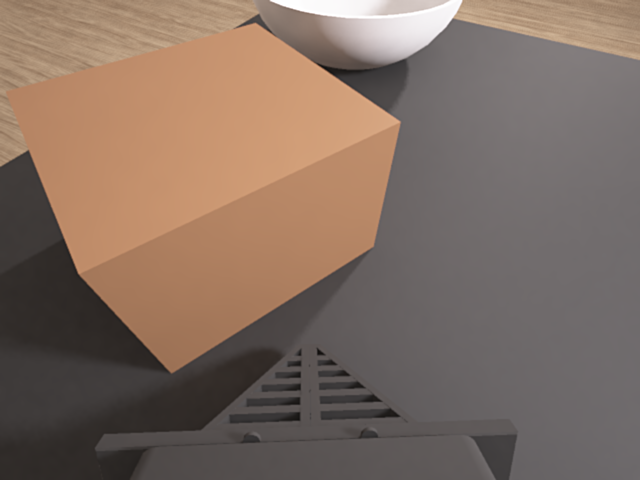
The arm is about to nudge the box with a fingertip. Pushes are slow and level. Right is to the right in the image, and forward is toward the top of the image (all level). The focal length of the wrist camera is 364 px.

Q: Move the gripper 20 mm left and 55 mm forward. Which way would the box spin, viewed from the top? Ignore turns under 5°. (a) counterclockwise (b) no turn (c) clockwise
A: a
